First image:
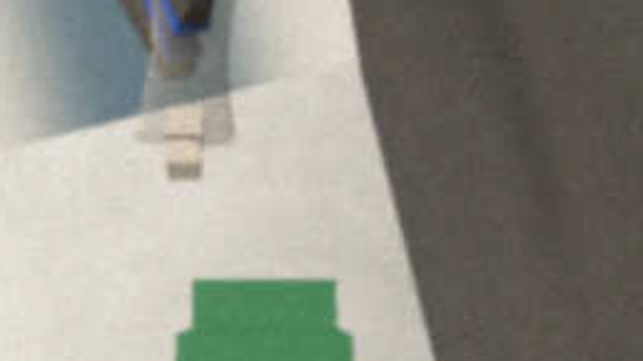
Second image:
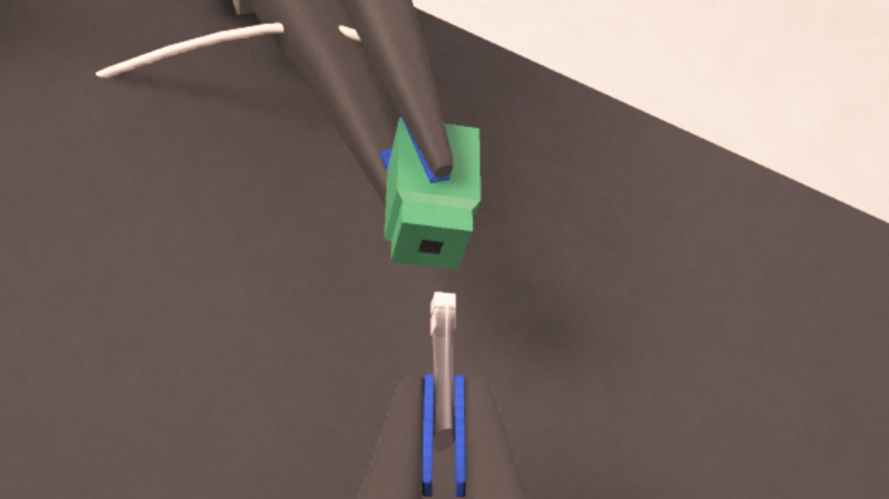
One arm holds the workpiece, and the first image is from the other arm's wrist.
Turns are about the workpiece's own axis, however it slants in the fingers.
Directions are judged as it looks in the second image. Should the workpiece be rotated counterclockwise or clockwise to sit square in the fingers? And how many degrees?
Counterclockwise, 11°
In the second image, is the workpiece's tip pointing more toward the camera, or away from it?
Away
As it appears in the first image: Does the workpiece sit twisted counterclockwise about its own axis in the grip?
Yes
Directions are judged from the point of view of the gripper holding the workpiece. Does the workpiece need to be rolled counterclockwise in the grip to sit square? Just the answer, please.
Yes
